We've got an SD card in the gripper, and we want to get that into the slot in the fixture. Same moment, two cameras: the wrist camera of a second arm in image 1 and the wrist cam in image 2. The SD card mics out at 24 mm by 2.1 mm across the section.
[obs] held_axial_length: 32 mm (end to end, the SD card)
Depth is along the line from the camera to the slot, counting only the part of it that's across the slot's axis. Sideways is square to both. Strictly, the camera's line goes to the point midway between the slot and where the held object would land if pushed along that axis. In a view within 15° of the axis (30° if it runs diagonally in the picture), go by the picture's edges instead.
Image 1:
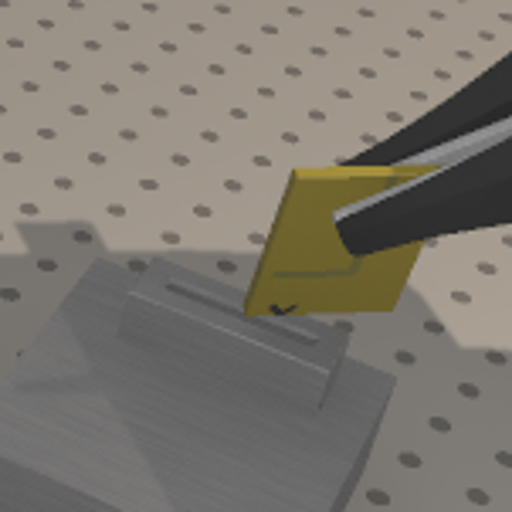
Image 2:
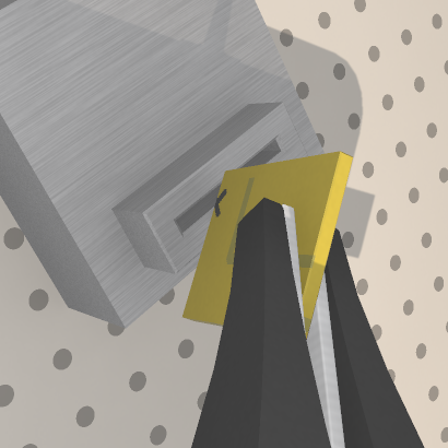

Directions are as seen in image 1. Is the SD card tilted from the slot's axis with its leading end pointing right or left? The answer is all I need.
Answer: Left
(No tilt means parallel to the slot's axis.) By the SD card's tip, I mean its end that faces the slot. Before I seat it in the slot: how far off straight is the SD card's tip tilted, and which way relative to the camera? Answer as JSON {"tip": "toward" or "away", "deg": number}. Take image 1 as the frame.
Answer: {"tip": "away", "deg": 11.2}
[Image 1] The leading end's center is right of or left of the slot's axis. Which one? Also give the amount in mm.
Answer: 11.3 mm right
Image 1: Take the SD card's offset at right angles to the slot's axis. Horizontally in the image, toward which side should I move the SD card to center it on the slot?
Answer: The left.
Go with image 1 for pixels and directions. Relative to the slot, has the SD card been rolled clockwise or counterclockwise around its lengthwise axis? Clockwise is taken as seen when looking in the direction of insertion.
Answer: Counterclockwise
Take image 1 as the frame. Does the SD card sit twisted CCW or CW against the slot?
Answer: It sits twisted 36.2° CCW.
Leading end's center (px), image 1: [317, 309]
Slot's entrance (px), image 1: [239, 311]
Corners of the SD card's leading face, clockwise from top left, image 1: [241, 306], [388, 302], [392, 312], [245, 317]
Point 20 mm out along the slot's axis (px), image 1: [268, 210]
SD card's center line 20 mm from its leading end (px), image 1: [352, 225]
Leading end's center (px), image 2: [209, 244]
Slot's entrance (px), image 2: [233, 184]
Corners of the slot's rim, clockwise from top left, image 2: [178, 220], [278, 139], [283, 151], [184, 233]
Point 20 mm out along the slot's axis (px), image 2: [317, 190]
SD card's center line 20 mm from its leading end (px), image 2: [274, 244]
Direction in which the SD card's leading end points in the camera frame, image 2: [-0.42, 0.11, 0.90]
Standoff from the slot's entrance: 3.0 mm
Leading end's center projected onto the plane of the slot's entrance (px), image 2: [198, 242]
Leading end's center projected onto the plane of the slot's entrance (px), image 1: [312, 324]
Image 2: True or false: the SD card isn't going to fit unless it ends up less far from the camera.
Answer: False
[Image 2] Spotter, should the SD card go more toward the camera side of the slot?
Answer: No
